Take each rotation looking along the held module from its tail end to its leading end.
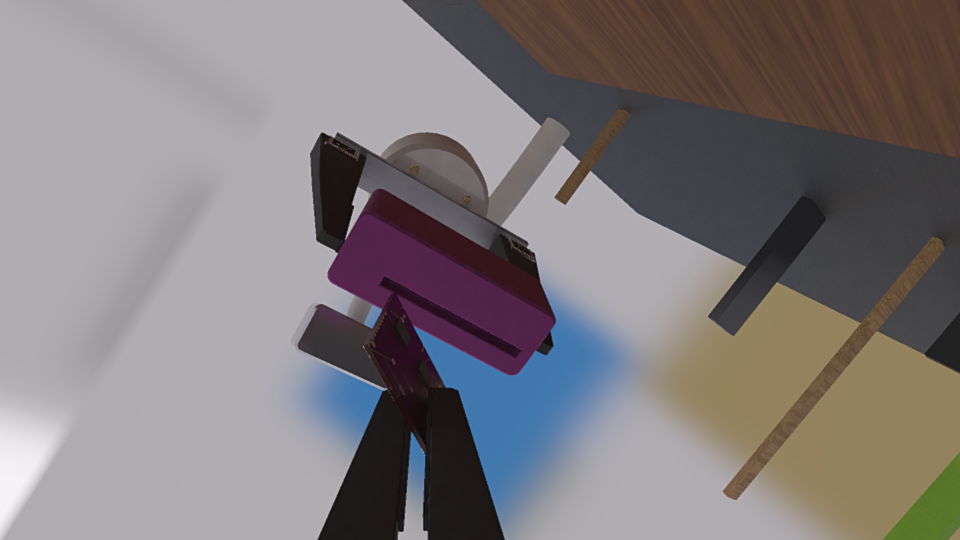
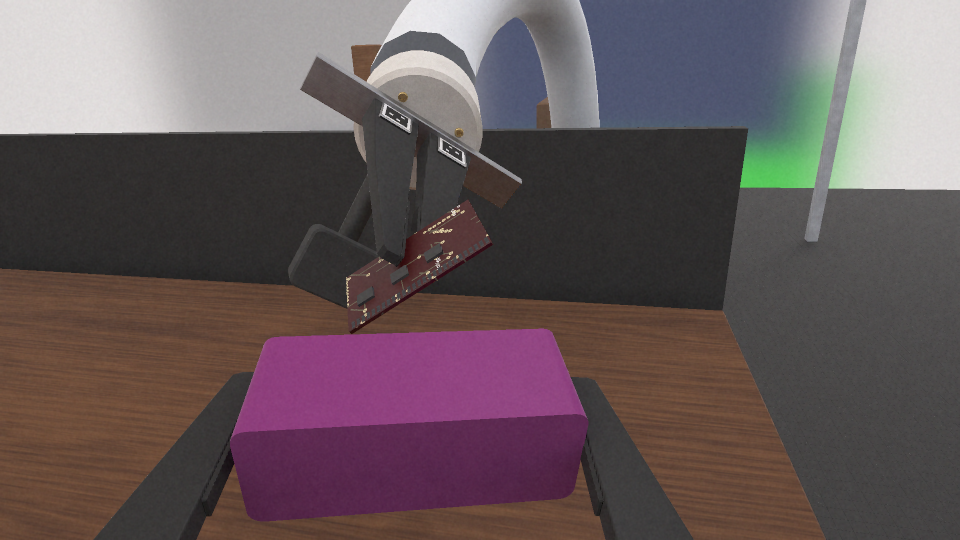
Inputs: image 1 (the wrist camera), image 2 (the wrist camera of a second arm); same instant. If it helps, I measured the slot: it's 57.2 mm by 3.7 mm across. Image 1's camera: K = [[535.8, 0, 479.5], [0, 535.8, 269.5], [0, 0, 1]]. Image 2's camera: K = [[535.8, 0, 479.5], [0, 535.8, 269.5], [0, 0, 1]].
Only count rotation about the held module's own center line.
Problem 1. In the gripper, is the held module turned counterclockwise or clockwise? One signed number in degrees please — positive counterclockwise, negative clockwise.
26
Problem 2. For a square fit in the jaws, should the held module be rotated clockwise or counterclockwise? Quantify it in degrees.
26° clockwise
